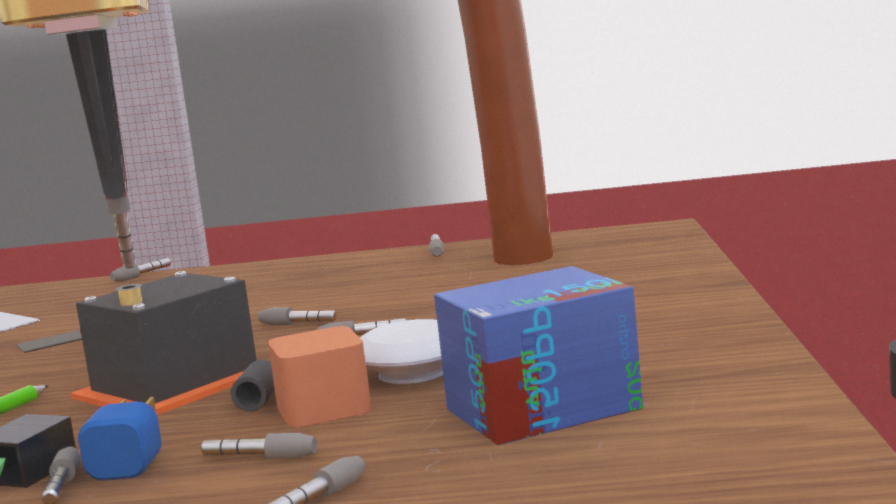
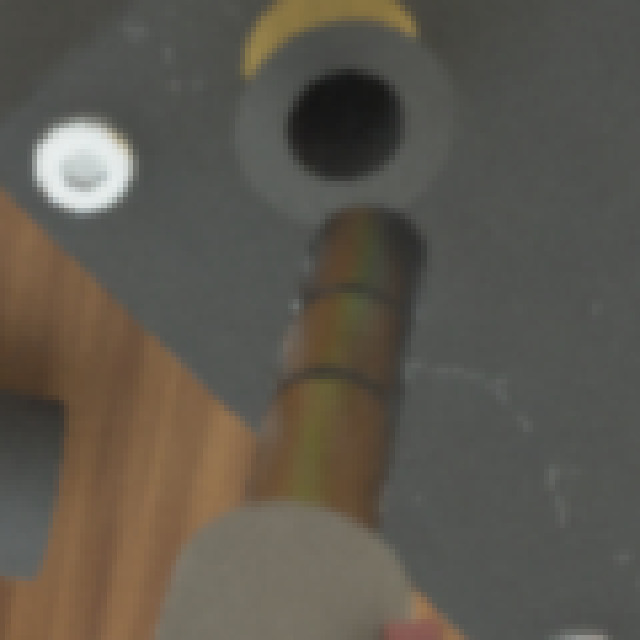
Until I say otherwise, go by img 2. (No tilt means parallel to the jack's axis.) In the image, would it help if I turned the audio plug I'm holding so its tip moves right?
No
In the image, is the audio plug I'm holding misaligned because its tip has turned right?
Yes
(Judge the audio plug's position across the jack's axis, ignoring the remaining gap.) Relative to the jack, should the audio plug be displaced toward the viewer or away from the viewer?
Toward the viewer
